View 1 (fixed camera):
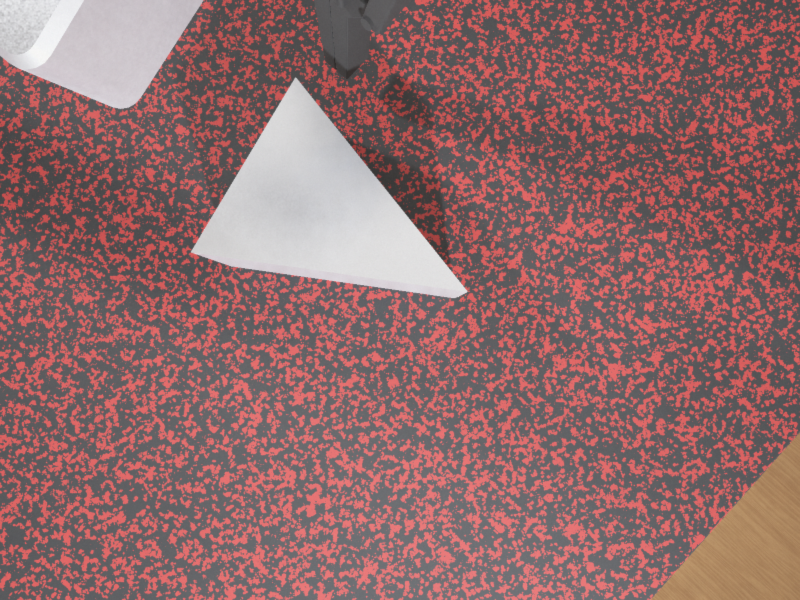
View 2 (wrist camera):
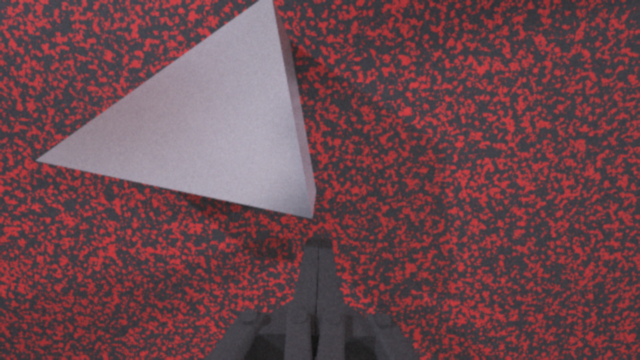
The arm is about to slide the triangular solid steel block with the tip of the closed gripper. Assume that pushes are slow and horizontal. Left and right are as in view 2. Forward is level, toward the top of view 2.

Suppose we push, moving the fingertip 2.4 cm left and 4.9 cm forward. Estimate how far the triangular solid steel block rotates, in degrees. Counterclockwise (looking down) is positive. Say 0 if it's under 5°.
20

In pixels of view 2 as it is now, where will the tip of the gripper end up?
(267, 155)

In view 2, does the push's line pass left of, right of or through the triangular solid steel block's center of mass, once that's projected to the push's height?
Right of it

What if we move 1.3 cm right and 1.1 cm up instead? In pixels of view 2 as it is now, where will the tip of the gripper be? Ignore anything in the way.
(346, 261)
